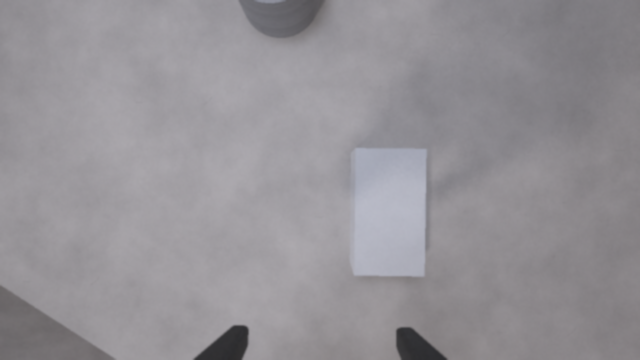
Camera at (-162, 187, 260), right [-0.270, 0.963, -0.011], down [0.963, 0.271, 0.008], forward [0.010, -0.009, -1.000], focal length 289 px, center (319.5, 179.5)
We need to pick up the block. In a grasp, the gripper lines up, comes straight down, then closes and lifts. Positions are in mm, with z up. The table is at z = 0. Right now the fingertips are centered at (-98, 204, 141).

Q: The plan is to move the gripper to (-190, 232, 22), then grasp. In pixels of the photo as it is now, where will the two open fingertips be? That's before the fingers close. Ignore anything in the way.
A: (349, 158) and (423, 159)

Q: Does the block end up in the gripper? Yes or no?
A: Yes
